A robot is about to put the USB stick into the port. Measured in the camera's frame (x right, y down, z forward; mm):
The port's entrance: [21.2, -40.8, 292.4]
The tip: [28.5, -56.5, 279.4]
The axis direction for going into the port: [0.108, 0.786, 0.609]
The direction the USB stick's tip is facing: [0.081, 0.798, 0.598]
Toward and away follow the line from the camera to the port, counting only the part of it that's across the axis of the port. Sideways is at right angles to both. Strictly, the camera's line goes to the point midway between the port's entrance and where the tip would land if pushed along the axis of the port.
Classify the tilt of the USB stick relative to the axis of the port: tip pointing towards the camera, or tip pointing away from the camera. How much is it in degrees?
towards, 1°
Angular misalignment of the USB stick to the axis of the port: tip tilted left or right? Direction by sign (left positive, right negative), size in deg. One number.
2
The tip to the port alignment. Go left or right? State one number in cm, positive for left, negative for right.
1.0
